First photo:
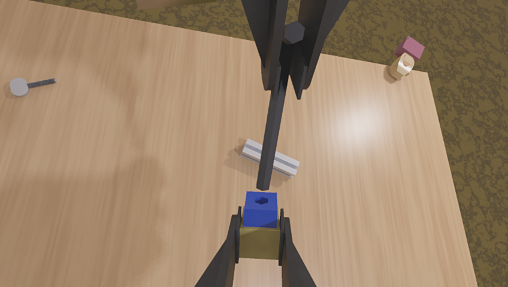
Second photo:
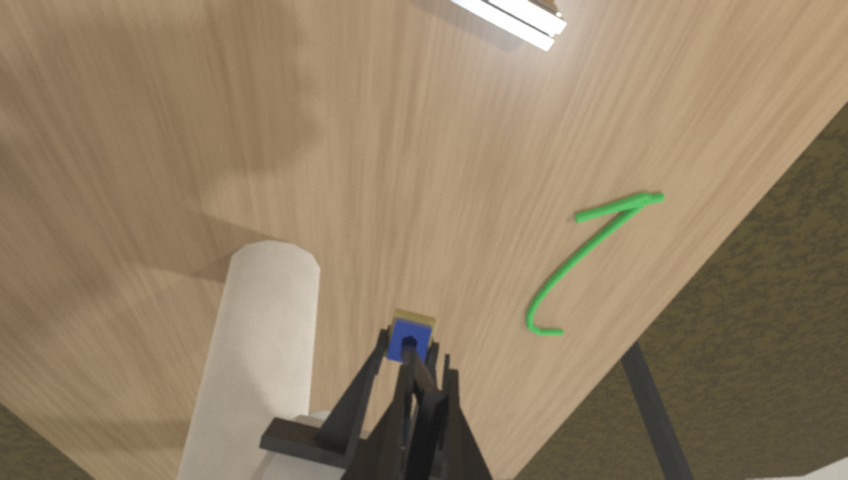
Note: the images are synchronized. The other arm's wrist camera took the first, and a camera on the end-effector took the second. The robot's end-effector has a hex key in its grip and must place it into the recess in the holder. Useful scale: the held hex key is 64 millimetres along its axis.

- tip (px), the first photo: (262, 187)
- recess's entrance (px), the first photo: (261, 200)
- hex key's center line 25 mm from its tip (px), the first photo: (271, 131)
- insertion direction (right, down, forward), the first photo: [-0.03, 0.94, 0.34]
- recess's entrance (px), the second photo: (409, 344)
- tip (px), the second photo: (408, 352)
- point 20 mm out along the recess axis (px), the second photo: (408, 355)
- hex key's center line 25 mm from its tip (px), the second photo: (415, 369)
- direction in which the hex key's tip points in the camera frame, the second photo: [-0.13, 0.03, 0.99]
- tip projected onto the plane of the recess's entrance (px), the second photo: (408, 348)
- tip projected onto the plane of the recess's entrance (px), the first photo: (261, 202)
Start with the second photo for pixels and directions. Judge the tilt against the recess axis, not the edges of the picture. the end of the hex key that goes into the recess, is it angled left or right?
left
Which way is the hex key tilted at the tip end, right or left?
Left
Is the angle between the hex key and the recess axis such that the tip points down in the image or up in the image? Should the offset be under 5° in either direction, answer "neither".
neither
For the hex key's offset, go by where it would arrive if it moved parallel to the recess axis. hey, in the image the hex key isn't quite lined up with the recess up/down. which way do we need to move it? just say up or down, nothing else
up
